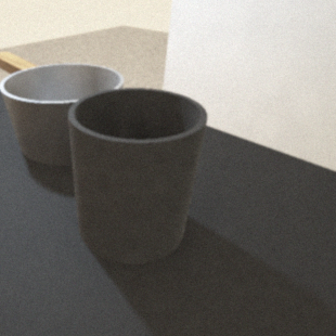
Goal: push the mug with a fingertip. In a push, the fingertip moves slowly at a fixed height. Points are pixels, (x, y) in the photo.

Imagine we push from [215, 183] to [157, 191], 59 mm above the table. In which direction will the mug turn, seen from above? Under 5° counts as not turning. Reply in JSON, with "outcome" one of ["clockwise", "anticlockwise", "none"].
{"outcome": "clockwise"}
